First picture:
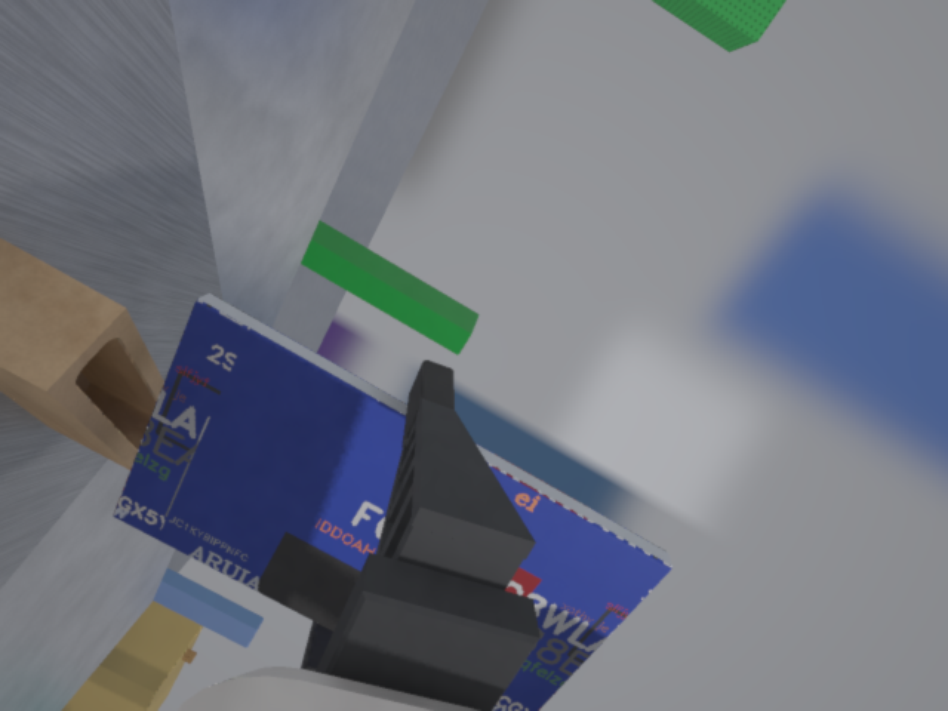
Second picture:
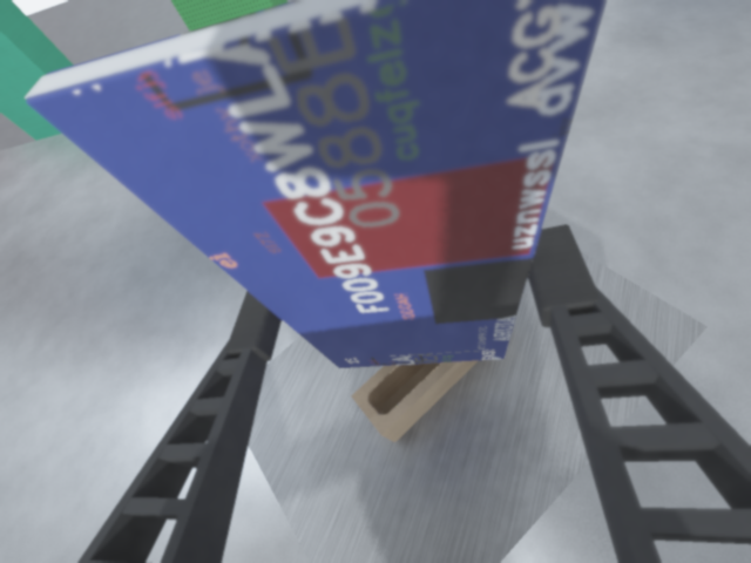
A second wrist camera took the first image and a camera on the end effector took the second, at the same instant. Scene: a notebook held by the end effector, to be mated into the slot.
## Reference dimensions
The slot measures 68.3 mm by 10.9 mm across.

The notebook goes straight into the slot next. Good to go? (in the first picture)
No. Turn the notebook 40° counterclockwise, as seen from its tail end. Shift the notebook 2.0 mm toward the bottom of the picture and 8.6 mm to the far side. Then push it straight in.
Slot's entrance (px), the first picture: (135, 410)
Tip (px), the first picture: (158, 412)
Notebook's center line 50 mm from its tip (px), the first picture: (352, 517)
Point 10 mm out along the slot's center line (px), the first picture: (173, 430)
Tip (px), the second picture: (417, 356)
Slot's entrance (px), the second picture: (436, 348)
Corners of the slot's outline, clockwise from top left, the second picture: (364, 396), (483, 285), (504, 301), (382, 418)
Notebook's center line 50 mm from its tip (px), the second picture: (392, 299)
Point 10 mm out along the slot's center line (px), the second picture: (434, 339)
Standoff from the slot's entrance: 7.4 mm
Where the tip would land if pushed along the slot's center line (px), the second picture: (419, 361)
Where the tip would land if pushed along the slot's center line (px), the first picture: (128, 396)
